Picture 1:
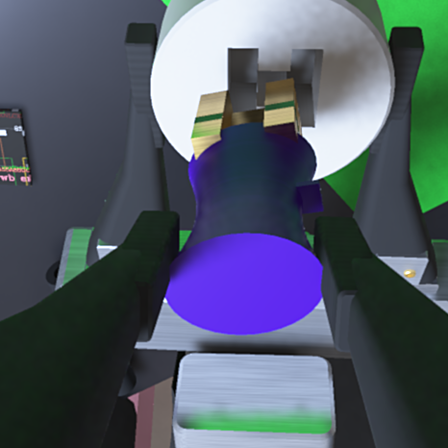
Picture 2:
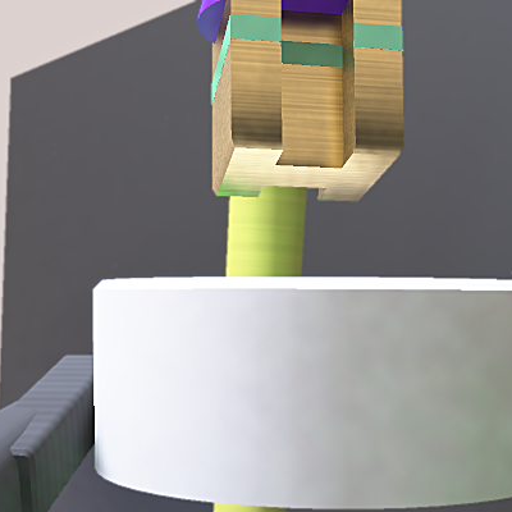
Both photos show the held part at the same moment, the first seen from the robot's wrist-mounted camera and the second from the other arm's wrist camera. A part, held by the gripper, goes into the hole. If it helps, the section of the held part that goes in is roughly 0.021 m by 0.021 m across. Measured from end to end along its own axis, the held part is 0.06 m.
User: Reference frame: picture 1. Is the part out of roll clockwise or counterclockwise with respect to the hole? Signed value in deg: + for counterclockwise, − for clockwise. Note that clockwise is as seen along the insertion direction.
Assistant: 12.8
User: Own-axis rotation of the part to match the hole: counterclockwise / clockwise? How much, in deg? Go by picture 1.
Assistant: 12.8 degrees clockwise
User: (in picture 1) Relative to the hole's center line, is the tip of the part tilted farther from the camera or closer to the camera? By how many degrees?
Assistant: 10.2 degrees farther
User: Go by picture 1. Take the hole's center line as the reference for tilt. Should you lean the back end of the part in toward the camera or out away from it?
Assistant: away
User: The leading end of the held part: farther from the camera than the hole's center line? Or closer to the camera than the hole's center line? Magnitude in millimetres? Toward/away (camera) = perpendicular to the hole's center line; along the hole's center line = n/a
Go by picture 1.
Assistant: 1.1 mm farther
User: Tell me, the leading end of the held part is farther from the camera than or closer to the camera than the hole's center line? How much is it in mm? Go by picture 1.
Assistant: 1.1 mm farther
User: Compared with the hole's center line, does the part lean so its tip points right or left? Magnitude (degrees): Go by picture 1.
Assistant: 1.0 degrees right
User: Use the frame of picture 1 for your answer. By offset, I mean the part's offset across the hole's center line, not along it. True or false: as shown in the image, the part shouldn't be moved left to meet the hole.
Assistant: True
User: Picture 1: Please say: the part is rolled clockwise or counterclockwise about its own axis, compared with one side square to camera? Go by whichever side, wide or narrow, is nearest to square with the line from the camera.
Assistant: Counterclockwise
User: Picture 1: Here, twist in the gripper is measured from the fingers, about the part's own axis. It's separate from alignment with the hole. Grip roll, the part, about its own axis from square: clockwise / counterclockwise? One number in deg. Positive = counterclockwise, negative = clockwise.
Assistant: 12.7
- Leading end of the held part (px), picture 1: [255, 126]
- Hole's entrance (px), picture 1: [272, 89]
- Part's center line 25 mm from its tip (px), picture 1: [251, 180]
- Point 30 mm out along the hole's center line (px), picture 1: [273, 167]
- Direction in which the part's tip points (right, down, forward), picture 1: [0.11, -0.55, 0.83]
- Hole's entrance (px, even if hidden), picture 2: [332, 284]
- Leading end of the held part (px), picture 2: [302, 177]
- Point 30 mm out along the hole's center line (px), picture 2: [334, 50]
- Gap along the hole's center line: 13.7 mm
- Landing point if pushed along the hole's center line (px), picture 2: [301, 283]
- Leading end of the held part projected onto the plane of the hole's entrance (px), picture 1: [255, 93]
